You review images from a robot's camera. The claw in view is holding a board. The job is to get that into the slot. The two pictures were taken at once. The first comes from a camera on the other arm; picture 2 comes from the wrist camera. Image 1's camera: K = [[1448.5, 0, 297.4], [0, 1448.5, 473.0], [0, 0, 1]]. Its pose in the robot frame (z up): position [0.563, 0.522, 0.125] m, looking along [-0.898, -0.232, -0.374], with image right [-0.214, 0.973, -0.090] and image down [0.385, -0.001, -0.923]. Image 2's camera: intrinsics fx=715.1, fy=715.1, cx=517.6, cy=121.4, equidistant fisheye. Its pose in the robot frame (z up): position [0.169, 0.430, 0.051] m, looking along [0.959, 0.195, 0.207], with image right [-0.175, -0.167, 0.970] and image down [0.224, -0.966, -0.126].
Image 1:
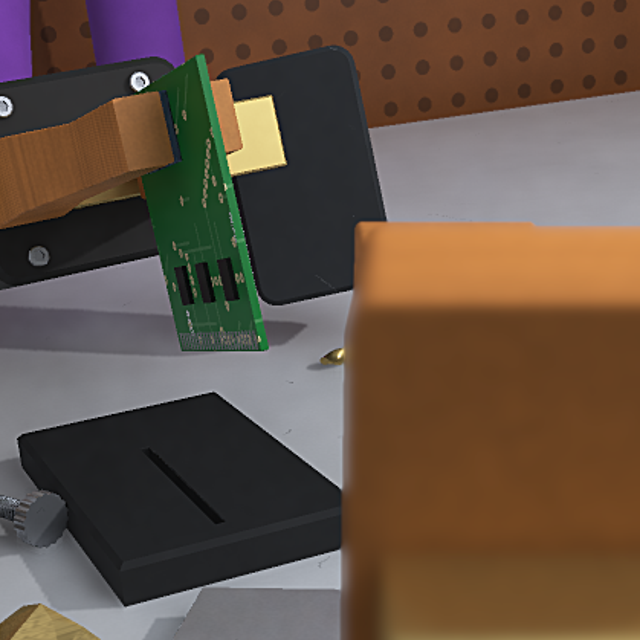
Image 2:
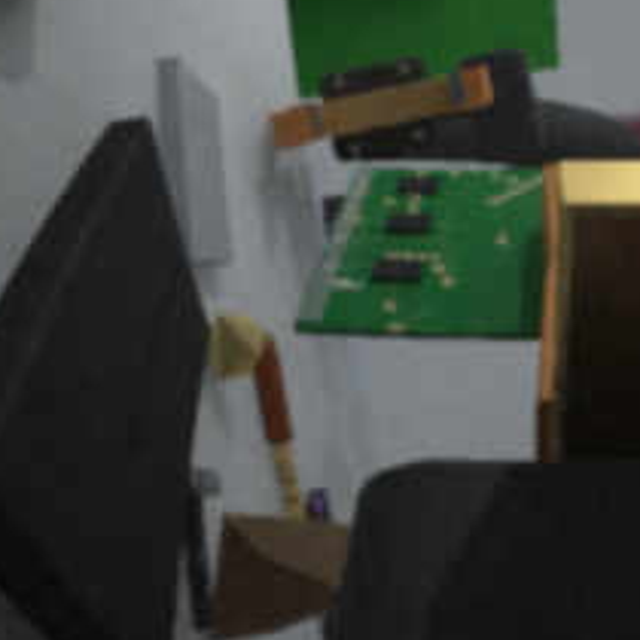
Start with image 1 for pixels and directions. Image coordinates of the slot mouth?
[179, 482]
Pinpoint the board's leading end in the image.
[221, 350]
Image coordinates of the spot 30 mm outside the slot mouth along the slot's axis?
[162, 349]
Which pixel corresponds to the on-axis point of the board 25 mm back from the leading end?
[193, 227]
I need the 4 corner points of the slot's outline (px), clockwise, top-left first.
[140, 448], [149, 447], [224, 521], [215, 523]
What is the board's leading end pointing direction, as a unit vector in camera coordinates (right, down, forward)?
[0.21, 0.96, 0.17]
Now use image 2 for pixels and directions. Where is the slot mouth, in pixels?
[156, 345]
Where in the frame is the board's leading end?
[329, 237]
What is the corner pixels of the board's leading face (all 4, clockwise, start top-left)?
[356, 169], [357, 176], [295, 331], [293, 323]
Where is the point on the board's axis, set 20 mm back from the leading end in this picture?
[441, 240]
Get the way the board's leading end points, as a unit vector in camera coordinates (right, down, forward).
[-1.00, 0.00, 0.00]
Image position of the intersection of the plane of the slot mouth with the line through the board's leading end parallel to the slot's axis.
[159, 258]
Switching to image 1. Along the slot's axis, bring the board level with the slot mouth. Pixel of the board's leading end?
[238, 497]
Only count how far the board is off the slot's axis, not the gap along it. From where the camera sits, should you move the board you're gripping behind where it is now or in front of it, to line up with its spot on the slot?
Behind
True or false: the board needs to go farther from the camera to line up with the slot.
True
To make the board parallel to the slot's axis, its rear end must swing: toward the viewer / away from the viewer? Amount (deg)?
12.7° toward
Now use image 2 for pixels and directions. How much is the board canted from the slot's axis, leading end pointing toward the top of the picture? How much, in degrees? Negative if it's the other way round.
9.5
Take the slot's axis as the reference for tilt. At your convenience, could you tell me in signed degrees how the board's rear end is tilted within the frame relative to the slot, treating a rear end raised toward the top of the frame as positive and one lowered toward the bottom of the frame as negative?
-9.5°
